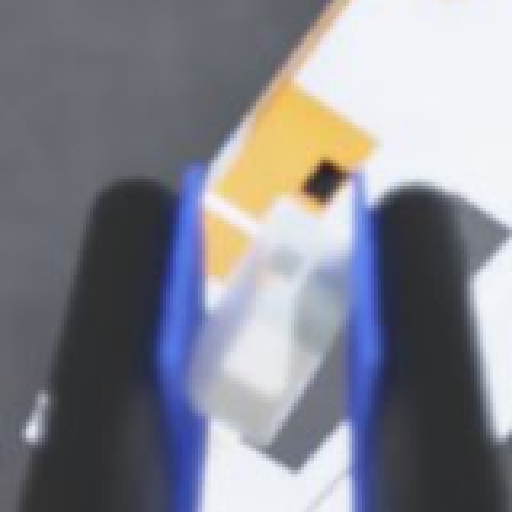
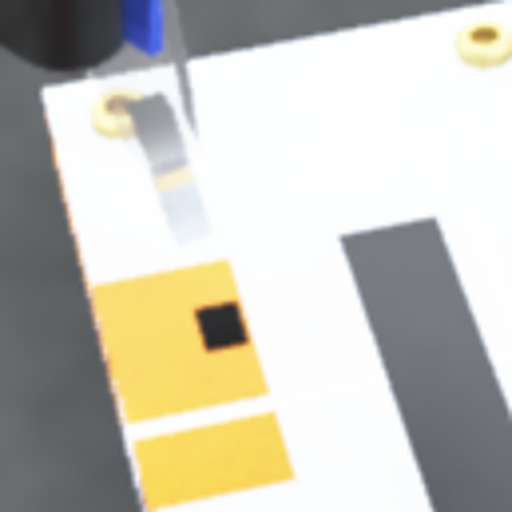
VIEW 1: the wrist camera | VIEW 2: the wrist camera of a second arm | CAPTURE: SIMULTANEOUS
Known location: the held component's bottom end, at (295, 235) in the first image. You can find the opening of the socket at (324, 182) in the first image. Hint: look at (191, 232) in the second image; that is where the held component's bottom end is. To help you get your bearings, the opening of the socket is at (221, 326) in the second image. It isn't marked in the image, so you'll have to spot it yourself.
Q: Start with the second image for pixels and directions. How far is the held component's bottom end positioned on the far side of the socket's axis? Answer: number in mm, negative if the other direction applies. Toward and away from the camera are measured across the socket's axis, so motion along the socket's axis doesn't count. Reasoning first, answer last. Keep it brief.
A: The second image: tip at (191, 232), socket at (221, 326)
The first image: tip at (295, 235), socket at (324, 182)
Let g be the gap along the axis, d the offset away from the second image's camera, and s the offset to the right in the second image
s ≈ -1.2 mm
In the second image it looks 6.9 mm out along the axis: 0.71 g + 0.7 d = 6.9
In the first image it looks 5.4 mm out along the axis: 0.49 g - 0.77 d + 0.41 s = 5.4
Solving: g = 10.6 mm, d = -0.9 mm
Answer: -0.9
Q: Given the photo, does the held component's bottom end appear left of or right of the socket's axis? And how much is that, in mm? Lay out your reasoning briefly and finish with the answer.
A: Tip at (191, 232), socket at (221, 326)
Gap along the axis ≈ 10.7 mm
Pushed straight in, it lands at (206, 337)
Its miss has a component of 16.4 px left
Scale that way ≈ 13.5 px/mm
Offset = 16.4 / 13.5 = 1.2 mm
Answer: left, 1.2 mm
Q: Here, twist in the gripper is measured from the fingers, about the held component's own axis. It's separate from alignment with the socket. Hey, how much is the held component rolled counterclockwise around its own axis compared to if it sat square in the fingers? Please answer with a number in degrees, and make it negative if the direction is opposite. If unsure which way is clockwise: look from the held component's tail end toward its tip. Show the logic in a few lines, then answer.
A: Across its tip, its midline runs from (172, 238) to (210, 225)
Square in the fingers, that would run from (176, 241) to (205, 222)
So it's rolled about 31° clockwise
Answer: -31
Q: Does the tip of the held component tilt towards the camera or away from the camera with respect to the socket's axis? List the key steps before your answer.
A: If it were straight, the held component would be seen about 47° from end-on
It's seen about 67° from end-on
Its tail end leans 67 - 47 = 20° away from the camera, so its tip points towards the camera
Answer: towards
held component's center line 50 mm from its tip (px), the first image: (258, 378)
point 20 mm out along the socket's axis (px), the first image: (299, 290)
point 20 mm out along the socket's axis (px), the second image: (192, 120)
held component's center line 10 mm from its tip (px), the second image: (148, 104)
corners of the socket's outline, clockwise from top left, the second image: (192, 308), (237, 299), (251, 344), (205, 353)
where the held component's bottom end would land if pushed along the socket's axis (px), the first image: (308, 180)
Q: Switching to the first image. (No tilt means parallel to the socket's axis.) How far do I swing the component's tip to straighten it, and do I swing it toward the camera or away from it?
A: 21°, toward the camera
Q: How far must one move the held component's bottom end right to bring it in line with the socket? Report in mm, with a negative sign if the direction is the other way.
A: 1.5
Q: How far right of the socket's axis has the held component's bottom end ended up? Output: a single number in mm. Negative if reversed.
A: -1.5
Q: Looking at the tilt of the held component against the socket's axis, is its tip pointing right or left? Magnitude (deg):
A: 0°
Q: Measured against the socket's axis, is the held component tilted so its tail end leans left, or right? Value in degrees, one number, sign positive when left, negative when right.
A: 0
